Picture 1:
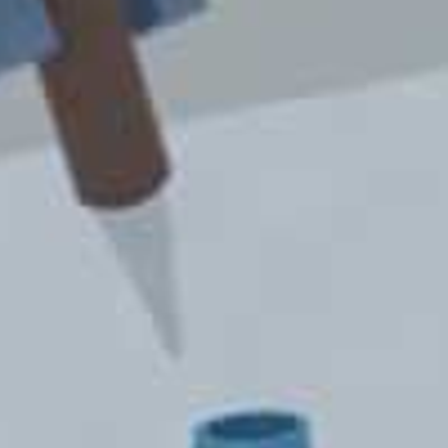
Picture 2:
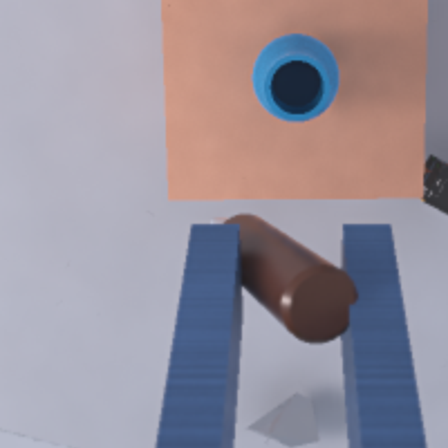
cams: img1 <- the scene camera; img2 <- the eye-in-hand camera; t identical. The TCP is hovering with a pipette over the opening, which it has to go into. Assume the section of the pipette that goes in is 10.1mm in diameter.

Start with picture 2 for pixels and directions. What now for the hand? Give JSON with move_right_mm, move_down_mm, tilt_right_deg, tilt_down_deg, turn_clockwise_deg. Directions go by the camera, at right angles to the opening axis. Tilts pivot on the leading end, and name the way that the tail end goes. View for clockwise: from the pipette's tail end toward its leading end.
{"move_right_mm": 18.6, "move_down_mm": -30.0, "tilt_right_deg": -18, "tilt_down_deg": 0, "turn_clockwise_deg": 0}
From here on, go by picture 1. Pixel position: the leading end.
(176, 353)
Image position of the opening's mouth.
(251, 427)
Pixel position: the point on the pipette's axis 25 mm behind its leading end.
(124, 184)
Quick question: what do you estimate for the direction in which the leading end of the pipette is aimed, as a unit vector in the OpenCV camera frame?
[0.21, 0.91, 0.35]
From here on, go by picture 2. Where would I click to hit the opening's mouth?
(297, 87)
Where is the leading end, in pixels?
(214, 221)
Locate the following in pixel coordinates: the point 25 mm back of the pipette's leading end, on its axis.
(243, 244)
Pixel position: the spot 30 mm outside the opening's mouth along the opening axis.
(298, 95)
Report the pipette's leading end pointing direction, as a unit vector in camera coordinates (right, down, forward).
[-0.31, -0.19, 0.93]
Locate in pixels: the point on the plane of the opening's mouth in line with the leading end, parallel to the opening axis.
(215, 221)
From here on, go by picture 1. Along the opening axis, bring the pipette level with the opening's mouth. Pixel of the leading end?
(177, 357)
